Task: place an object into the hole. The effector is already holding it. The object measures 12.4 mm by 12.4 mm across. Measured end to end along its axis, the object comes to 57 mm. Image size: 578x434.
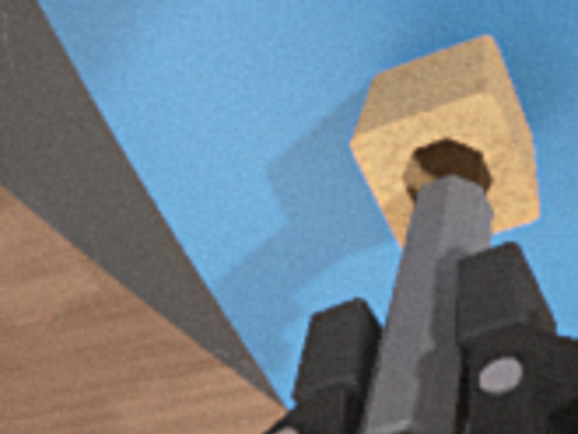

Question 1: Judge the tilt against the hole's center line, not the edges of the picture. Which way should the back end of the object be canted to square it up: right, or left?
It should be canted right.
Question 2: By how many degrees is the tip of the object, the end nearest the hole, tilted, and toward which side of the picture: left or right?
2.4° to the right
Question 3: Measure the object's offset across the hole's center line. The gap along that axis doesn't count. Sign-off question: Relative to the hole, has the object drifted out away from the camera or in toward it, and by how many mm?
Out away from the camera, 3.4 mm
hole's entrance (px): (447, 179)
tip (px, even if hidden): (452, 208)
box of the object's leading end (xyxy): [418, 178, 487, 238]
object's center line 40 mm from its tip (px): (426, 368)
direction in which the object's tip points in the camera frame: [0.10, -0.57, 0.82]
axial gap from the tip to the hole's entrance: 3.7 mm
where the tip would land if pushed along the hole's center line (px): (453, 197)
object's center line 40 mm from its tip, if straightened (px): (440, 368)
